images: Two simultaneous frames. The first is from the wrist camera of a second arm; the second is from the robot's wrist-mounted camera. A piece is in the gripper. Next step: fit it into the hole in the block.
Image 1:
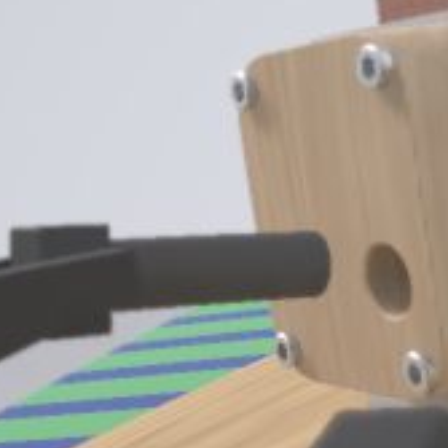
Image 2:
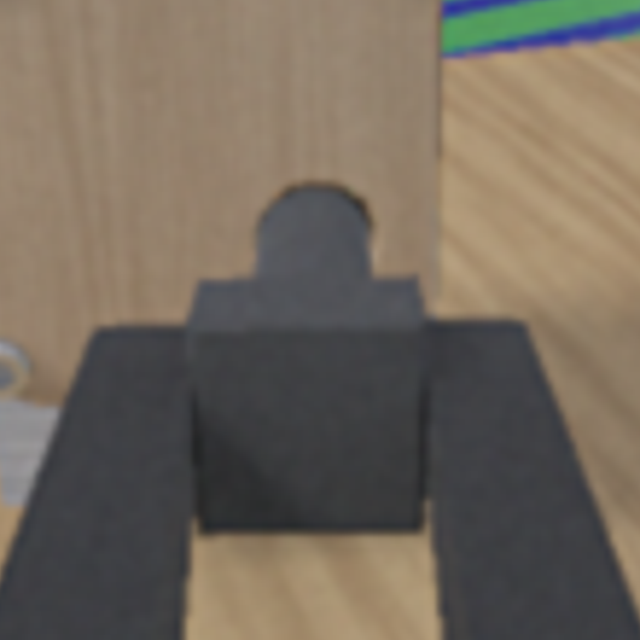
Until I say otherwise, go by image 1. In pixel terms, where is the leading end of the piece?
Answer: (313, 264)
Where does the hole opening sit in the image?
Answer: (386, 281)
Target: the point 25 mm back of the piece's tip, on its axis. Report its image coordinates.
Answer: (155, 273)
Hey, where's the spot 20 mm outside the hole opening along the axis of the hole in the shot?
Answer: (274, 315)
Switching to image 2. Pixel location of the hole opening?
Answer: (317, 238)
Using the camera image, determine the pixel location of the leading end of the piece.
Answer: (314, 241)
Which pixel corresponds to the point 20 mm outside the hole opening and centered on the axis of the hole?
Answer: (319, 341)
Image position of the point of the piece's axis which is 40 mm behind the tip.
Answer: (309, 411)
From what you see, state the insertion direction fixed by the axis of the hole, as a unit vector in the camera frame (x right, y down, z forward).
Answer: [-0.01, -0.47, 0.88]
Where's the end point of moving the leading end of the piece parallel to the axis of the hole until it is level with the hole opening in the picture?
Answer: (313, 186)
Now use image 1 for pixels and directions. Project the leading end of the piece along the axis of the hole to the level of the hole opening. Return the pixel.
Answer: (380, 245)
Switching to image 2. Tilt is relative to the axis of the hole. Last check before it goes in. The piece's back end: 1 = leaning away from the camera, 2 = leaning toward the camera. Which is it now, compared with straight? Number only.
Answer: 2
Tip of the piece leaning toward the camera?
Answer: No
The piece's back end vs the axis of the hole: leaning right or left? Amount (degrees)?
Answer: Left, 1°
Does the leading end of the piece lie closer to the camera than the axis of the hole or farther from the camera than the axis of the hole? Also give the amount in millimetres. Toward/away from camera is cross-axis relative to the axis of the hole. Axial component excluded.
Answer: Closer, 5.5 mm
